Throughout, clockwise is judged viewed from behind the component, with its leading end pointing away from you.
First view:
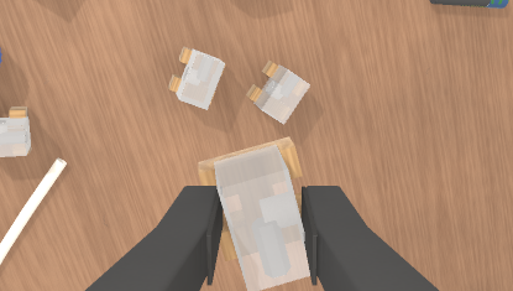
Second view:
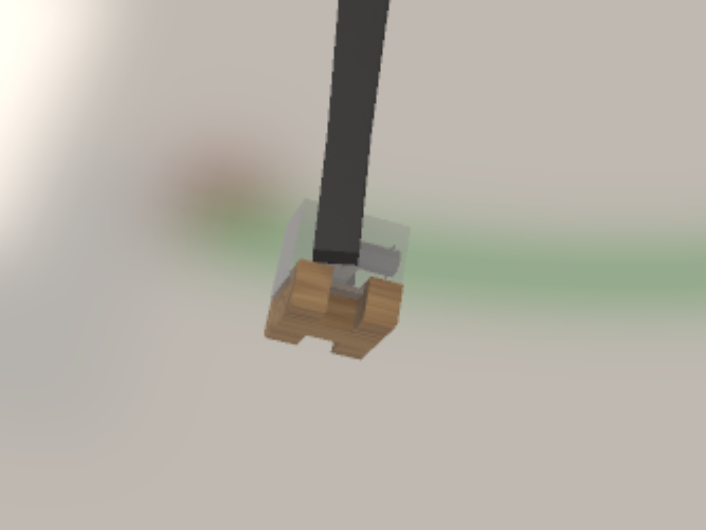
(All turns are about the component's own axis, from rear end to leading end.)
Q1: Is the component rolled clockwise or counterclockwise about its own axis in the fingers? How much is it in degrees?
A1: counterclockwise, 15°
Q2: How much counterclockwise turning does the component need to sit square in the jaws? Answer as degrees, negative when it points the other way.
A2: -15
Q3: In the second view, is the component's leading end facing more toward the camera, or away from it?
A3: toward
